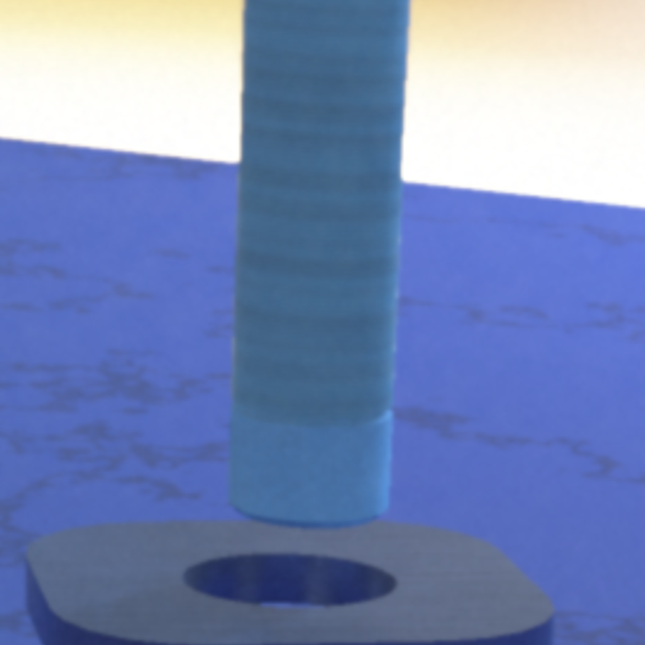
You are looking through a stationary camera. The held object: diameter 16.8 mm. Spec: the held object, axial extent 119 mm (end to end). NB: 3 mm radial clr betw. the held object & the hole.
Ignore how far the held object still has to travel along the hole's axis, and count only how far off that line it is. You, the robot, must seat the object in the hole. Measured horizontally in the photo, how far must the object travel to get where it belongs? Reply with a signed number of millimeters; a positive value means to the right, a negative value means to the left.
-1.7 mm

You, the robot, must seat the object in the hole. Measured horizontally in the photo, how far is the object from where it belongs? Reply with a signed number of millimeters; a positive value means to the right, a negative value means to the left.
+1.7 mm
